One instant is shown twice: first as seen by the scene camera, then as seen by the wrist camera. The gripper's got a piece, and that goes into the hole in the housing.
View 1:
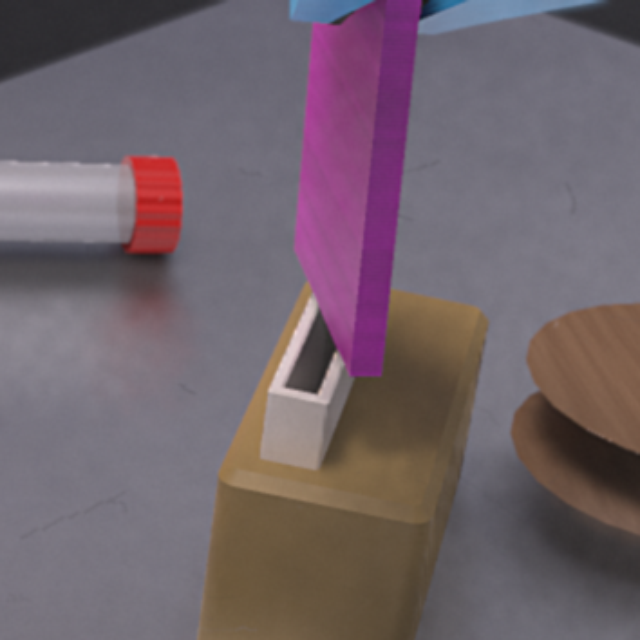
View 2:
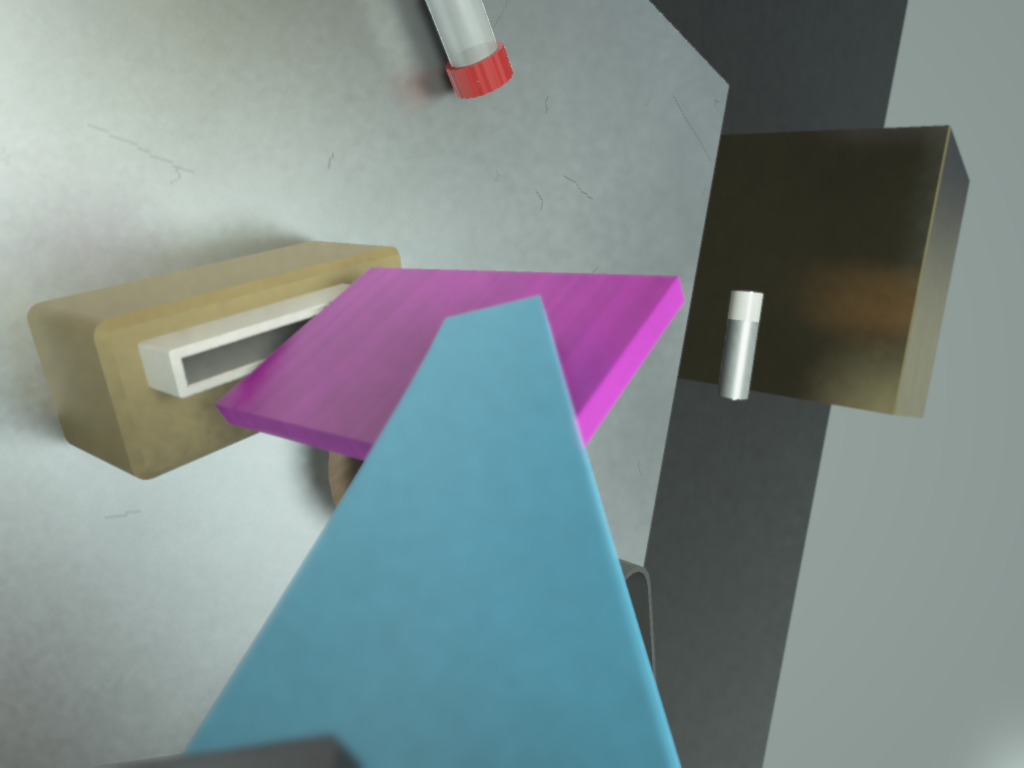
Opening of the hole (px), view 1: (328, 326)
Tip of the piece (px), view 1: (335, 310)
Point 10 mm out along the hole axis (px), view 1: (336, 269)
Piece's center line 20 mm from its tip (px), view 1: (346, 193)
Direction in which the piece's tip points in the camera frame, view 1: [-0.13, 0.86, 0.50]
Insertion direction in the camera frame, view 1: [-0.18, 0.84, 0.50]
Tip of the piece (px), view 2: (304, 339)
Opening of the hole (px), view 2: (290, 337)
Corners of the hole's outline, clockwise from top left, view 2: (182, 358), (373, 297), (376, 320), (189, 386)
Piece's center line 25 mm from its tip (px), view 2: (386, 350)
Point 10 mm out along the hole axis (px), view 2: (321, 343)
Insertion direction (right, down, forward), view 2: [-0.79, -0.16, 0.60]
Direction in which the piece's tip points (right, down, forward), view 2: [-0.78, -0.12, 0.61]
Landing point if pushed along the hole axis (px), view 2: (297, 338)
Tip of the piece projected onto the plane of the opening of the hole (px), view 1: (333, 322)
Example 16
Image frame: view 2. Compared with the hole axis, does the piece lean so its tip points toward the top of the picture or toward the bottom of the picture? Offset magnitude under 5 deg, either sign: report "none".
none
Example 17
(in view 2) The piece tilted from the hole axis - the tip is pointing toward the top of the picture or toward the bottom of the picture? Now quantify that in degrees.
2.6 deg down
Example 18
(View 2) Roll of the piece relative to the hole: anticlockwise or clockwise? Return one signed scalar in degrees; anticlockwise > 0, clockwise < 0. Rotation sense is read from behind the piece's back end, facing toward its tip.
21.4
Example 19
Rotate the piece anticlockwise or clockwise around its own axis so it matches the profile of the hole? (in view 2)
Clockwise
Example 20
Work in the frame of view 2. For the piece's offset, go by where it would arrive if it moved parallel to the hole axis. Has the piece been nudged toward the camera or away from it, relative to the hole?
Away from it
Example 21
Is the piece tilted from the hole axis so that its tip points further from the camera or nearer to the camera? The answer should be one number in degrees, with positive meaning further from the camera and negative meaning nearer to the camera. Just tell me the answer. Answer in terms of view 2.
1.1
